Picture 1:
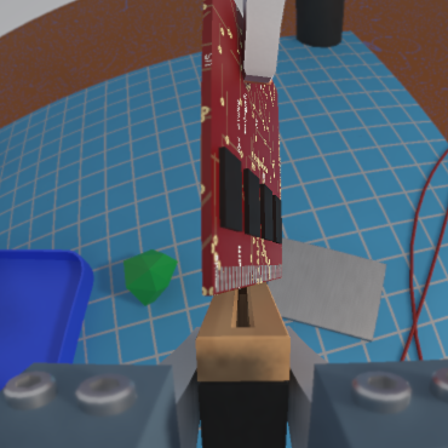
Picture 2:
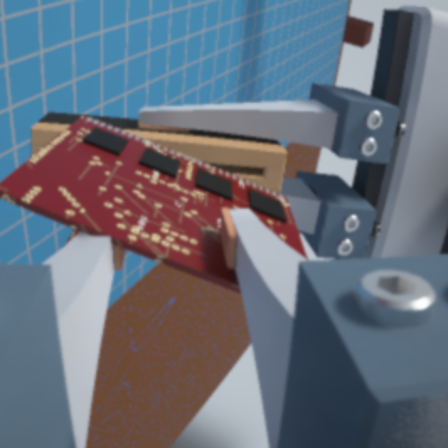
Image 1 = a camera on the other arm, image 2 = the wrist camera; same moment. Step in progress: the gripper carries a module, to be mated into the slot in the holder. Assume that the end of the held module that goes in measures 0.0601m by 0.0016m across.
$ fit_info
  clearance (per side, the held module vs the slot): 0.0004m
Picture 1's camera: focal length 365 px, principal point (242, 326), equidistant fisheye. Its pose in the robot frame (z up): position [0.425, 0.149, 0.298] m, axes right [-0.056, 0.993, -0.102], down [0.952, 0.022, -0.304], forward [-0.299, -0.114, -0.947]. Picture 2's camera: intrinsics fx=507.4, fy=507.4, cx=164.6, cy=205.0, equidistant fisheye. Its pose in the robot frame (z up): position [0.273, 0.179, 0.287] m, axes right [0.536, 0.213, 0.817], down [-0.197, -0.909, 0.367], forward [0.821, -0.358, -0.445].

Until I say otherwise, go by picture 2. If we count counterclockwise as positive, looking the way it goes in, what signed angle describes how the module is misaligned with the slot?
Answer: -15°

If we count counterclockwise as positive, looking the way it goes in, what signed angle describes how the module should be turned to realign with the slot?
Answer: 15°

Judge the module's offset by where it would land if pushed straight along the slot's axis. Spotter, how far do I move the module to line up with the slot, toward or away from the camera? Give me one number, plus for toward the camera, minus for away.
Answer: -2 mm

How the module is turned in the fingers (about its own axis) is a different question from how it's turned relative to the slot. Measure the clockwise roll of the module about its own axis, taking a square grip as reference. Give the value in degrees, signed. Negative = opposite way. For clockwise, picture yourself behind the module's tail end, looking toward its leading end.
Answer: 22

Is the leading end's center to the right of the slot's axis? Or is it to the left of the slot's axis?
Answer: right

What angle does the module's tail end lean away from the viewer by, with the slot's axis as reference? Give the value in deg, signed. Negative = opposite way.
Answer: -1

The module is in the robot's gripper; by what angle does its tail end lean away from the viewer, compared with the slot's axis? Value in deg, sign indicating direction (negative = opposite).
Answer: -1

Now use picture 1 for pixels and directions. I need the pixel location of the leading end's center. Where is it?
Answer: (256, 283)

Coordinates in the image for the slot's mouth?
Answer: (242, 292)

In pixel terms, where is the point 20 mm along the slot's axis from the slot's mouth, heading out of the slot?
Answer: (241, 209)

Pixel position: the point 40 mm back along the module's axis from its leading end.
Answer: (253, 111)

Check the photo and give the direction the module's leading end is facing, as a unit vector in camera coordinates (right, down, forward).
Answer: [0.01, 0.98, 0.17]

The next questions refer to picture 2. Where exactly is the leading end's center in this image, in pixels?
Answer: (185, 157)

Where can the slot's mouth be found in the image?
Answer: (157, 162)

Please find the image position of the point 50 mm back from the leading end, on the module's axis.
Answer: (168, 233)

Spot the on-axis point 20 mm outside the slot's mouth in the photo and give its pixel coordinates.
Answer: (156, 186)

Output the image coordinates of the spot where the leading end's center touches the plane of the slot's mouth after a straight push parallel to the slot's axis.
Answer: (184, 154)

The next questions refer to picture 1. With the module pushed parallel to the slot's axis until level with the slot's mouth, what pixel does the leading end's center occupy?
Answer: (256, 298)
